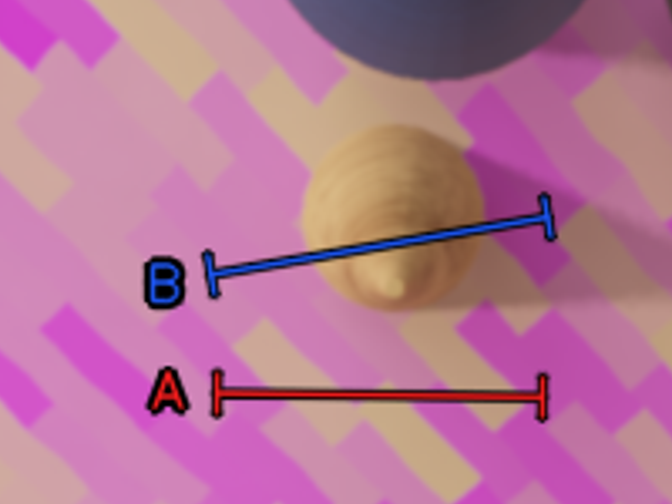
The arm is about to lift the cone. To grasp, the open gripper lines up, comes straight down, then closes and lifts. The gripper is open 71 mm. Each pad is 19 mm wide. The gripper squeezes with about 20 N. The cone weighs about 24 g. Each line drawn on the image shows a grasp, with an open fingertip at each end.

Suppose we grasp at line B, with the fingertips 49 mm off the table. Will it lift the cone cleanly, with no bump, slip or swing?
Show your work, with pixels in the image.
Open fingertips: (211, 274) and (547, 217)
Way in: clear.
The fingers overlap it by 24 mm from their tips.
Width at the pads: 16 mm
Once gripped, the pads press on it about 15° from head-on.
Weight: about 24 g
Center of mass: (393, 236), 1 mm horizontally from the middle of where it's gripped
The pads can hold that.
Answer: Yes.
